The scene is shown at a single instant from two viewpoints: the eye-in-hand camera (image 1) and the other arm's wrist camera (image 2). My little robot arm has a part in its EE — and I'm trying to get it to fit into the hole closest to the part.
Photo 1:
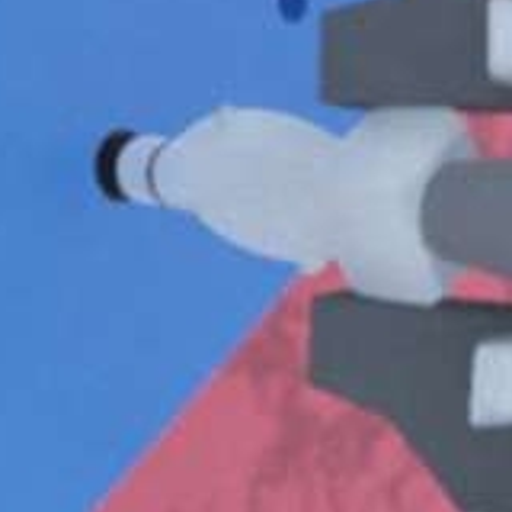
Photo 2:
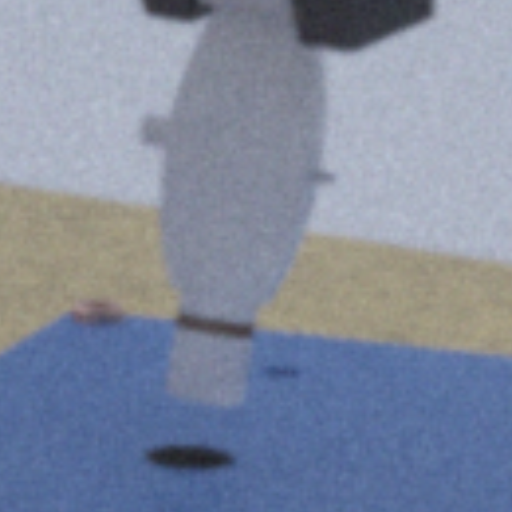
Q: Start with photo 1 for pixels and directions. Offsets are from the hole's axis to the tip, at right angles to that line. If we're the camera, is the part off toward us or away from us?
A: toward us

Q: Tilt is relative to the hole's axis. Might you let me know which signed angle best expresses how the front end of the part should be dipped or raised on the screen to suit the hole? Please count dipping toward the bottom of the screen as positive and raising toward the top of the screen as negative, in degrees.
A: +2°

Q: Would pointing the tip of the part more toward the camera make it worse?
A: No

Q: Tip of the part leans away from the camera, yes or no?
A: Yes

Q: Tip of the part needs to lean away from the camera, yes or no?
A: No
